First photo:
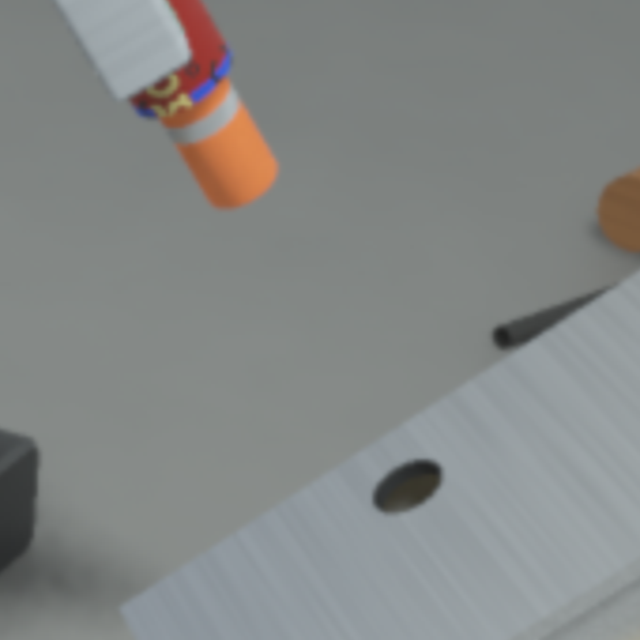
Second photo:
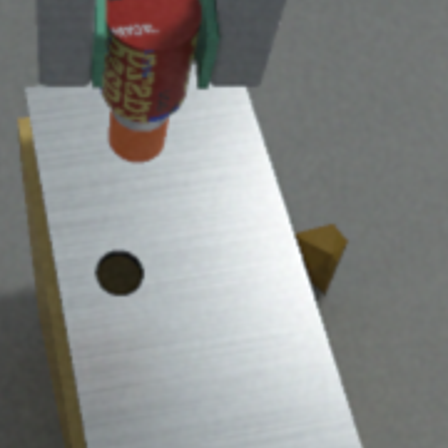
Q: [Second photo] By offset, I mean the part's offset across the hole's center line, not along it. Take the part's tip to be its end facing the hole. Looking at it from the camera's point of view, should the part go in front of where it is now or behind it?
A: front
